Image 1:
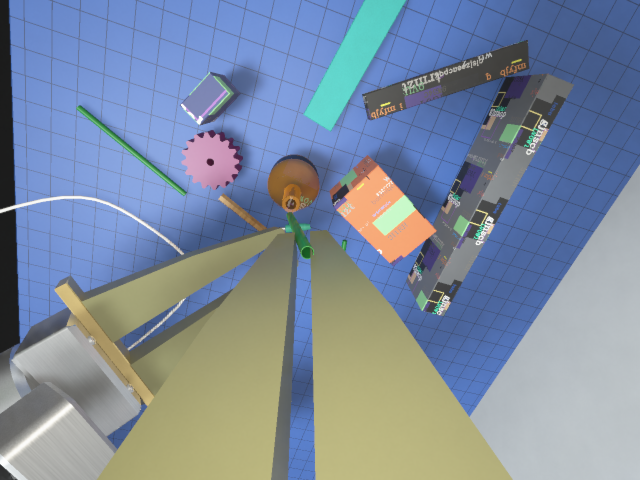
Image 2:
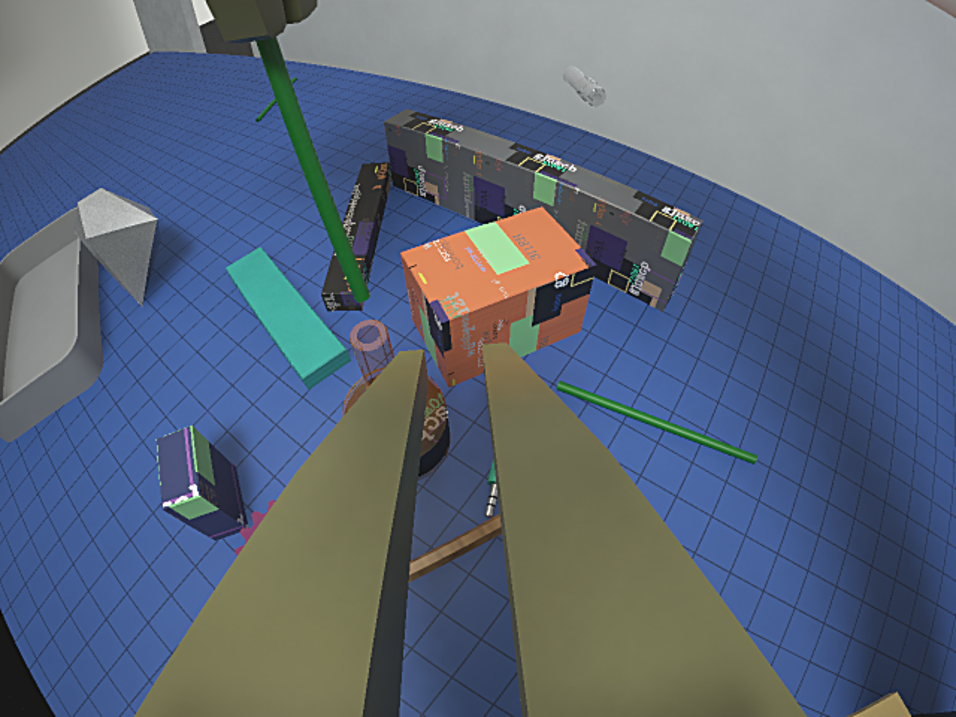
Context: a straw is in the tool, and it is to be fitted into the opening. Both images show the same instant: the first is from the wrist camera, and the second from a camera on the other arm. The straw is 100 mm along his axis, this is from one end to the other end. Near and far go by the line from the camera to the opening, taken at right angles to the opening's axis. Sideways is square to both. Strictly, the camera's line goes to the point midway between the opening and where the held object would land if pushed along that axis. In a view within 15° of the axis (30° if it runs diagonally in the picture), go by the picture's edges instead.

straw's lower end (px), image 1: (290, 215)
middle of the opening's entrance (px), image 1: (290, 204)
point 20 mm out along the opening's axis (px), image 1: (289, 213)
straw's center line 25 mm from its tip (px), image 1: (292, 221)
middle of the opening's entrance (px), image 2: (368, 334)
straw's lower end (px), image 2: (362, 297)
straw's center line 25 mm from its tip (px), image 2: (331, 220)
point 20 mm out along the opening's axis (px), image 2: (354, 289)
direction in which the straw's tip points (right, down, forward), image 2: [0.17, 0.69, 0.70]
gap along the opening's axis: 17 mm
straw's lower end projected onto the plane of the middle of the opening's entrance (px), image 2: (373, 335)
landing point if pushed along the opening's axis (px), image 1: (291, 207)
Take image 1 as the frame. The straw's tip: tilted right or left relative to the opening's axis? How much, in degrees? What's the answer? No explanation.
4° left
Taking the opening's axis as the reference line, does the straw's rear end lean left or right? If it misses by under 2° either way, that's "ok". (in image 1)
right
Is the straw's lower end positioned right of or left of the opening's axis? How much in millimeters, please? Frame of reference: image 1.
0 mm
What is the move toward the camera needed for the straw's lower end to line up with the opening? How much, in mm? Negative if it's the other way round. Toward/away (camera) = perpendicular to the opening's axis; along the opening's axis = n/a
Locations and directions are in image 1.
2
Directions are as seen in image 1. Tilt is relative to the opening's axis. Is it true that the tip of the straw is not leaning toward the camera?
Yes
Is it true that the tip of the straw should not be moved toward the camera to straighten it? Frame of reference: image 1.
No
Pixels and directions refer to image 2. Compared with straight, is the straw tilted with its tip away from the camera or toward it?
It's tilted with its tip toward the camera.
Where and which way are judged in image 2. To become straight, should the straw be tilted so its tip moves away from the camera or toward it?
It should be tilted so its tip moves away from the camera.
